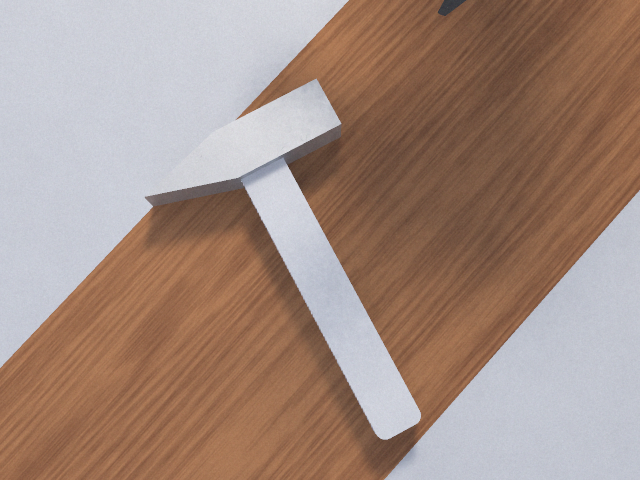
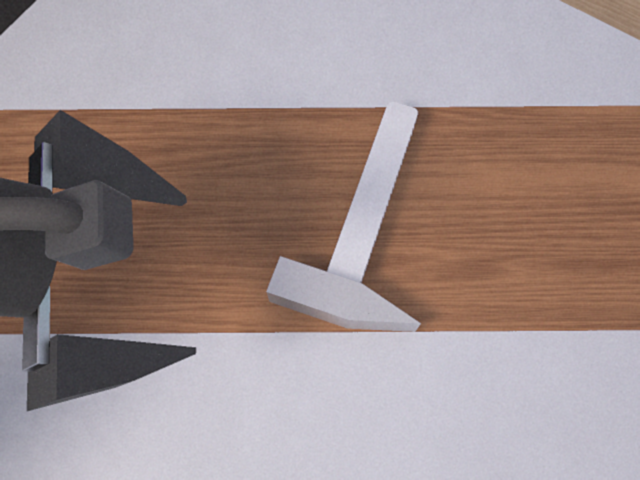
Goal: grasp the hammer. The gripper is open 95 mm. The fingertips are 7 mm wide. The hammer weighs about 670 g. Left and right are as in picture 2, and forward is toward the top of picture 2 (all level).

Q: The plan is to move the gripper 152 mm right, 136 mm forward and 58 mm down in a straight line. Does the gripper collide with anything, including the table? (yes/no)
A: no
